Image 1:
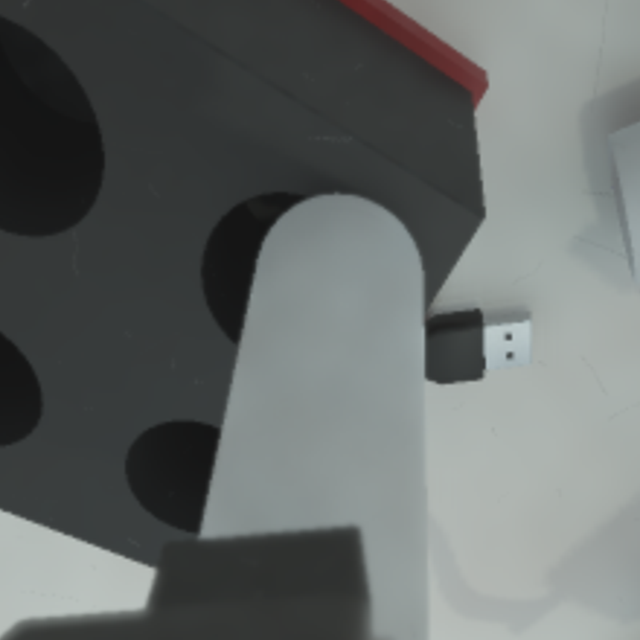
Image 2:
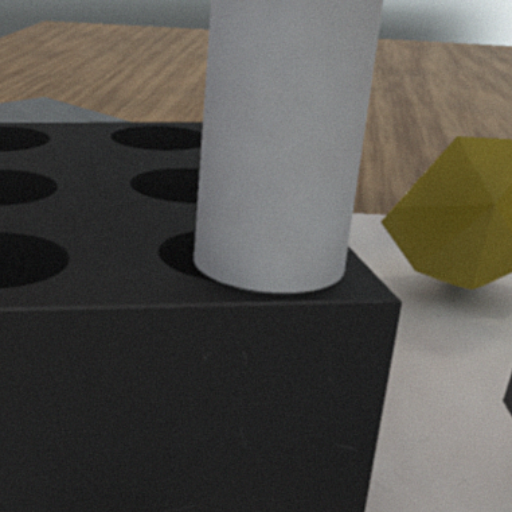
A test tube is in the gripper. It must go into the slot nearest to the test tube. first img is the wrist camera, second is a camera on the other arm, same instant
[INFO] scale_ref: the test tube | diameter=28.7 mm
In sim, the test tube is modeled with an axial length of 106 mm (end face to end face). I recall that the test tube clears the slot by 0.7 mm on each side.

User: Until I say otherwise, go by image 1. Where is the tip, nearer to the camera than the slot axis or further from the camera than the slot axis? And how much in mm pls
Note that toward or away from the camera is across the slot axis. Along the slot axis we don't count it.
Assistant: Nearer, 3 mm
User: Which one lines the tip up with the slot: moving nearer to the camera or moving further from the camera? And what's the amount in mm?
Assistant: Further, 3 mm
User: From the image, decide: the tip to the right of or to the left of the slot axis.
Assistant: Right
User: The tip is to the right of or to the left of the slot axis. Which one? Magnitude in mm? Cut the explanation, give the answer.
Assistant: Right, 9 mm
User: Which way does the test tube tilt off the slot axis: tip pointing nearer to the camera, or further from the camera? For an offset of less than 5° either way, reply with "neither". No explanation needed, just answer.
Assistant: neither
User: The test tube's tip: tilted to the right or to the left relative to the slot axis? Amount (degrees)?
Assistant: 0°
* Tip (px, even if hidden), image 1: (340, 282)
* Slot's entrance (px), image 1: (287, 286)
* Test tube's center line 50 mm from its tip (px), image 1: (322, 465)
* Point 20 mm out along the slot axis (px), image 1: (277, 350)
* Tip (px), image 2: (267, 267)
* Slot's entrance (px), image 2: (232, 254)
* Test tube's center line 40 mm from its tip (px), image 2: (290, 54)
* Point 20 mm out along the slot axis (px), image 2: (240, 156)
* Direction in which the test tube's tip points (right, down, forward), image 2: [-0.02, 0.90, 0.43]
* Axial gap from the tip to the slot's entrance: 0 mm
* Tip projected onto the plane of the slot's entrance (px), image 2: (267, 268)
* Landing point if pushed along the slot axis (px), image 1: (340, 281)
